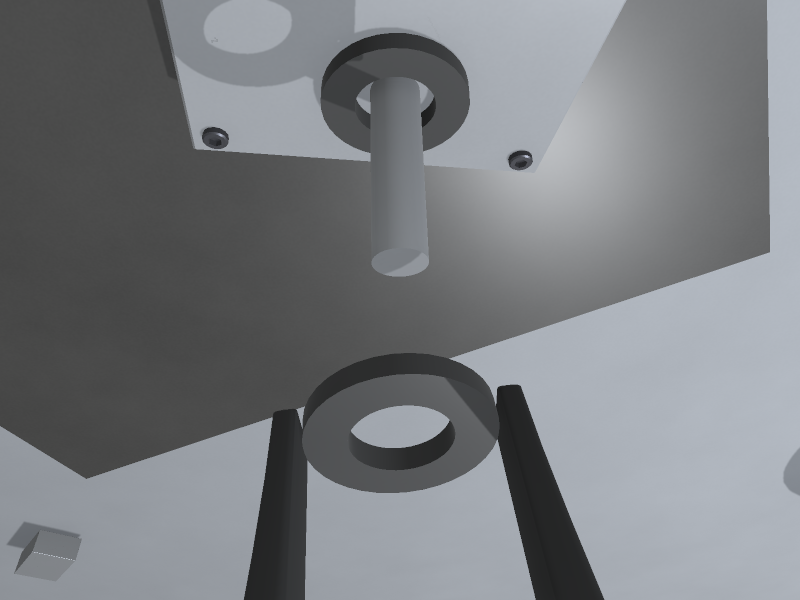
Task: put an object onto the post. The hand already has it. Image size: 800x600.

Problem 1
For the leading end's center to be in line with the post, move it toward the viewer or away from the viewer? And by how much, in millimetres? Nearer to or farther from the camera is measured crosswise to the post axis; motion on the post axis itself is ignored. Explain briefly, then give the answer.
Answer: Leading end at (399, 417), post at (400, 262)
Gap along the axis ≈ 26.9 mm
Pushed straight on, it lands at (395, 263)
Its miss has a component of 0.0 px away from the viewer
Scale that way ≈ 2.92 px/mm
Offset = 0.0 / 2.92 = 0.0 mm
So: 0.0 mm
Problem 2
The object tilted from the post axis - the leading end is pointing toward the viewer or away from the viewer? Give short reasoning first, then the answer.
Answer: If it were straight, the object would be seen about 74° from end-on
It's seen about 53° from end-on
Its tail end leans 74 - 53 = 21° toward the viewer, so its leading end points away from the viewer
So: away
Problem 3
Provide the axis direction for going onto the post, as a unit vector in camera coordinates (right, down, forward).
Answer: [-0.03, -0.90, 0.44]
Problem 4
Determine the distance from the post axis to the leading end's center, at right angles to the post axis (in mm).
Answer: 0.8
